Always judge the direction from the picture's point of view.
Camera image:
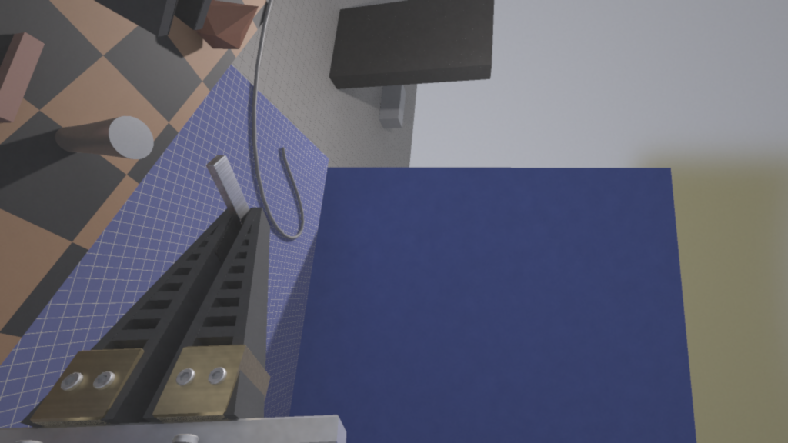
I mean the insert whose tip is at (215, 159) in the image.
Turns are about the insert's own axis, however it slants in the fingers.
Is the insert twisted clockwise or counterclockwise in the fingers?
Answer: Clockwise
